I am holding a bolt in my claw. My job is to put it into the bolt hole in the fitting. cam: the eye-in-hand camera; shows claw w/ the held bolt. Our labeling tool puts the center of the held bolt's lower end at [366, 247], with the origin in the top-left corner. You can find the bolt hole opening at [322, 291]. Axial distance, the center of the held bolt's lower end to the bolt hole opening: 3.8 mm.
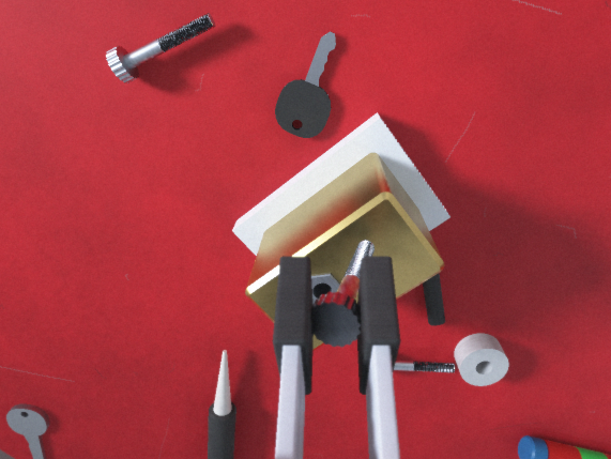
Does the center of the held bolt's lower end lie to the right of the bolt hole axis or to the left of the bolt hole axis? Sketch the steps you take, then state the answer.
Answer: Tip at [366, 247], bolt hole at [322, 291]
Gap along the axis ≈ 3.8 mm
Pushed straight in, it lands at [365, 241]
Its miss has a component of 45.5 px to the right
Scale that way ≈ 3.25 px/mm
Offset = 45.5 / 3.25 = 14.0 mm
=> Right
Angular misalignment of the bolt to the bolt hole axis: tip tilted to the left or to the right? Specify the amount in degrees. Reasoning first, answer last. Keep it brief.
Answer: Tip at [366, 247]
30 mm back along its center line: [342, 303]
If it were straight, that would be at [375, 305]
The difference has a component of 32.7 px to the left
At about 4.29 px/mm, that's 32.7 / 4.29 = 7.6 mm
Its rear end leans asin(7.6 / 30) = 15° that way, so its tip points to the right
=> Right, 15°
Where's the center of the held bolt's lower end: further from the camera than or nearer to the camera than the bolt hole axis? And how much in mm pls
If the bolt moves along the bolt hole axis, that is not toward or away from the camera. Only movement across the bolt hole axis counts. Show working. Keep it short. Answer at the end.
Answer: Tip at [366, 247], bolt hole at [322, 291]
Gap along the axis ≈ 3.8 mm
Pushed straight in, it lands at [365, 241]
Its miss has a component of 47.3 px nearer to the camera
Scale that way ≈ 2.84 px/mm
Offset = 47.3 / 2.84 = 16.7 mm
=> Nearer, 16.7 mm
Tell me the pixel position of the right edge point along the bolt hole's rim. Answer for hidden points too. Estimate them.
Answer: [332, 291]
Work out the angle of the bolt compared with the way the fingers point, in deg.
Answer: 28°
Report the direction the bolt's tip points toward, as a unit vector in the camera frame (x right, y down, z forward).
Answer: [0.25, -0.44, 0.86]
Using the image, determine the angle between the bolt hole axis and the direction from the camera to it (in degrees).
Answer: 32°
